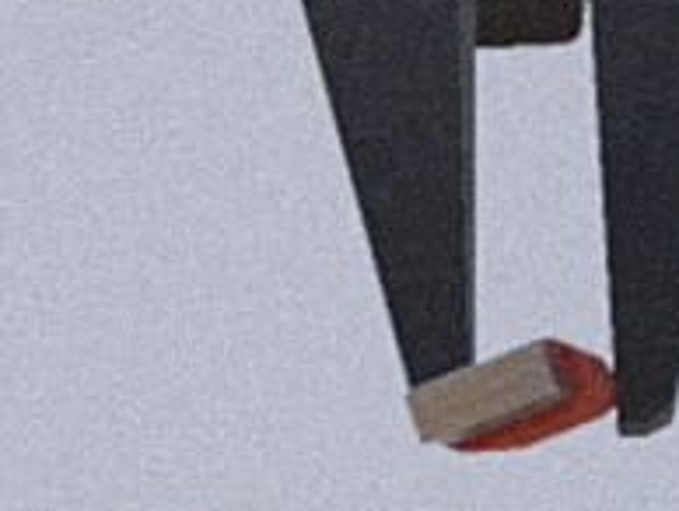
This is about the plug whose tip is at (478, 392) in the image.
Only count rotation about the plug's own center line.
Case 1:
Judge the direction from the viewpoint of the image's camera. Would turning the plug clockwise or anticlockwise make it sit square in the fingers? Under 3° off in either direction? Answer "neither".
Clockwise
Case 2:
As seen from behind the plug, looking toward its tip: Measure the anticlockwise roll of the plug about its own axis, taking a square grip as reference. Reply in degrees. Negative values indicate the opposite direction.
-18.4
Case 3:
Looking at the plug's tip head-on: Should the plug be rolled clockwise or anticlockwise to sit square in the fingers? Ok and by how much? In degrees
Clockwise, 18.4°
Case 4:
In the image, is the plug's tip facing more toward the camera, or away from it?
Toward
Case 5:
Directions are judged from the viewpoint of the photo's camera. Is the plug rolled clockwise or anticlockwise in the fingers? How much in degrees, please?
Anticlockwise, 18.4°
